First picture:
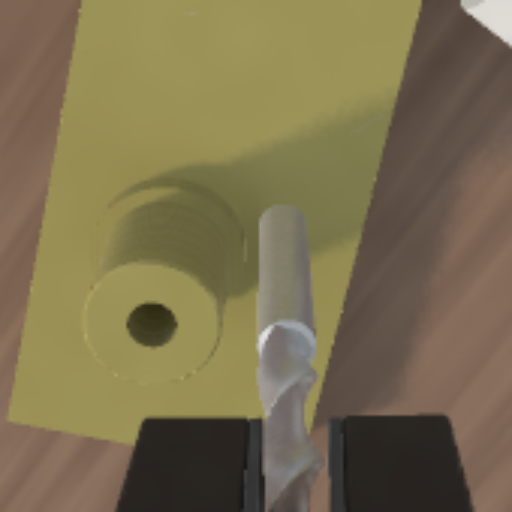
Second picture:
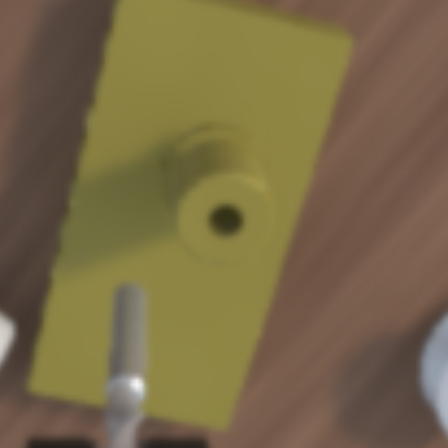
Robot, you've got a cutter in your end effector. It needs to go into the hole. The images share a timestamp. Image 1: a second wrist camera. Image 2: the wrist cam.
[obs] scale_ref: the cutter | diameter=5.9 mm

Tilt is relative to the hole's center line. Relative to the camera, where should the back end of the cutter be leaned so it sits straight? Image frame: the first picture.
Away from the camera
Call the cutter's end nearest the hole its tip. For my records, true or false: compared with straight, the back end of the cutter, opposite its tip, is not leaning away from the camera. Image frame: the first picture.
True
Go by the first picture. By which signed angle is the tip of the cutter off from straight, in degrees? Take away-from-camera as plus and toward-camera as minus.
+2°
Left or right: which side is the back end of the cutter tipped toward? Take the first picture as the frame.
Right
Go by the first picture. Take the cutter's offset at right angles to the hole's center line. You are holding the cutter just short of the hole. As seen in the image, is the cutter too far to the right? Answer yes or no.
Yes
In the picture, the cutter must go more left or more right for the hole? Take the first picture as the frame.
More left
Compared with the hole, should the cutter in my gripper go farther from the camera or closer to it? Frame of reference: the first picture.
It should go farther from the camera.
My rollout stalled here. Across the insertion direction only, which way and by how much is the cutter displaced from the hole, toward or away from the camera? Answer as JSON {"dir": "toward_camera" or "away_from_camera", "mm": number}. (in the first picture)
{"dir": "toward_camera", "mm": 16.9}
